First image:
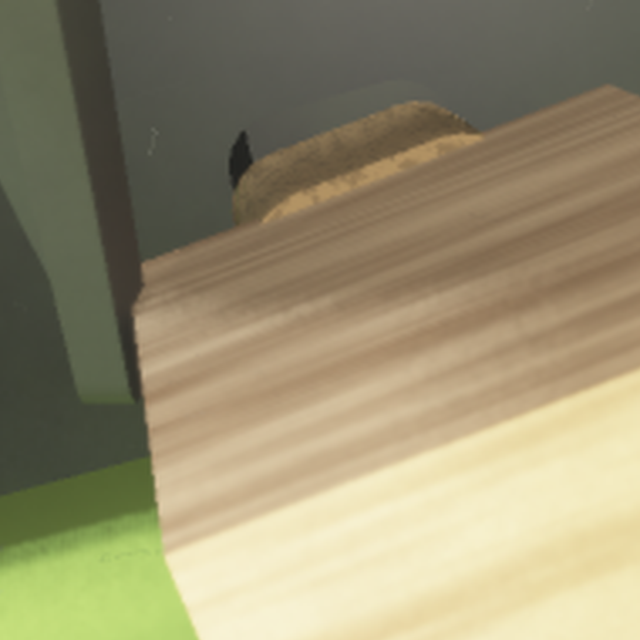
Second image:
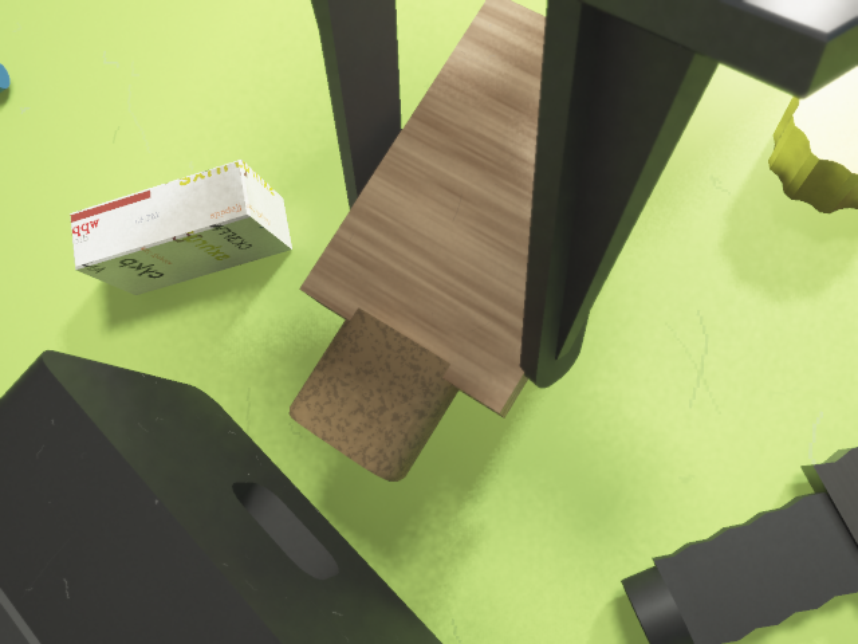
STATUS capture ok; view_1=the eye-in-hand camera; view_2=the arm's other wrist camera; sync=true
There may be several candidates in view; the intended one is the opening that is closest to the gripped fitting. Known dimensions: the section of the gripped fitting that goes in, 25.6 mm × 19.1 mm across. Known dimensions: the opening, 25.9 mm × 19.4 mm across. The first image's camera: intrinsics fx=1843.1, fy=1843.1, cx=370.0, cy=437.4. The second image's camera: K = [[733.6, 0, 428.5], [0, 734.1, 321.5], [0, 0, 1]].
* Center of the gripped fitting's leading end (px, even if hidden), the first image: (363, 215)
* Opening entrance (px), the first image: (350, 181)
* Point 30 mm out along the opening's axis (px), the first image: (337, 246)
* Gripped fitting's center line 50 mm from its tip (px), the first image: (459, 332)
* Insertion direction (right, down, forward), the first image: [0.03, -0.34, 0.94]
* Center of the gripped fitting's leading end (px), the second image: (345, 447)
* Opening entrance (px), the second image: (286, 528)
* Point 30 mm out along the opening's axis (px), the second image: (388, 415)
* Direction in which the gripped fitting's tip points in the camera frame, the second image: [-0.53, 0.84, -0.08]
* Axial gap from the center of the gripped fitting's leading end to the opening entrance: 19.3 mm
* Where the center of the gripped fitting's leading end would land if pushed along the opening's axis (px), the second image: (279, 520)
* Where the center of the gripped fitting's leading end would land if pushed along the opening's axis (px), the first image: (369, 176)

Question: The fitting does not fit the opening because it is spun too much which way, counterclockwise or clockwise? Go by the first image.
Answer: counterclockwise

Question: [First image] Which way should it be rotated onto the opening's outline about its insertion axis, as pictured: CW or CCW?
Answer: CW

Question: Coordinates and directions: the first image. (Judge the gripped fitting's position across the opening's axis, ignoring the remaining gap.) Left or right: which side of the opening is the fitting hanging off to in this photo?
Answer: right

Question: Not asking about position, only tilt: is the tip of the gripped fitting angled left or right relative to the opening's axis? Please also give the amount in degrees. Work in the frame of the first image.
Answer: Left, 10°

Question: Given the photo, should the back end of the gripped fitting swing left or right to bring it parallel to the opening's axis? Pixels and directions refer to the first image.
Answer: Left

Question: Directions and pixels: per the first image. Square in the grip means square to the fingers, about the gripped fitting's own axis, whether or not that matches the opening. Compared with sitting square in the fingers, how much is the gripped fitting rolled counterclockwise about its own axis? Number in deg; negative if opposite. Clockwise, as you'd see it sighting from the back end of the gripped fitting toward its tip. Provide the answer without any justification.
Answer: 19

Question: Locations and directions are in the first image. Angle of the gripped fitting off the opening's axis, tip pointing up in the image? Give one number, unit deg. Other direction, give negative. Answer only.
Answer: -3

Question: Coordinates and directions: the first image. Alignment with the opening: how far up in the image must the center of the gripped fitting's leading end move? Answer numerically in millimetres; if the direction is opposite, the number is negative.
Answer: -0.6

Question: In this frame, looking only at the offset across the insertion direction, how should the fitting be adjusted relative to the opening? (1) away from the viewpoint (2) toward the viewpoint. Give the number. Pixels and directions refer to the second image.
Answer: 2
